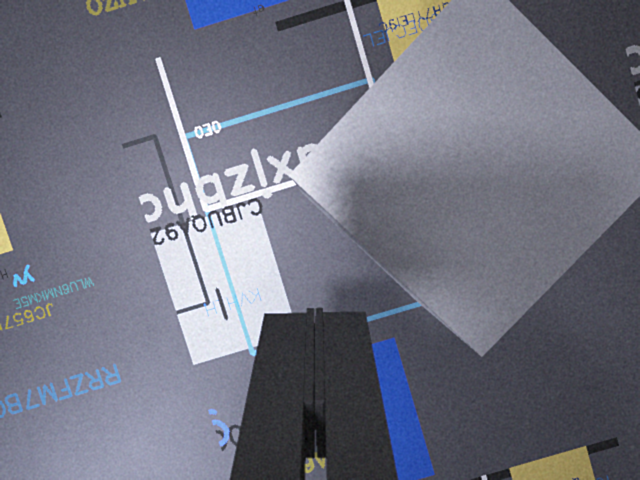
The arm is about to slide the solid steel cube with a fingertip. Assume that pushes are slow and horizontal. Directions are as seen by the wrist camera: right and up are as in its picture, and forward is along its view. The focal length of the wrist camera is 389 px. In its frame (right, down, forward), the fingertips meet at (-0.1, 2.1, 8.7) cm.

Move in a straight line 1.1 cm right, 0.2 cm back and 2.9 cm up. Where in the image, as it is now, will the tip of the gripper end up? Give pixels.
(367, 202)

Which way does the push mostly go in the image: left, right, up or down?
up

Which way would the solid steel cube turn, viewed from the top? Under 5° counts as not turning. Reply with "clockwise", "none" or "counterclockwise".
clockwise
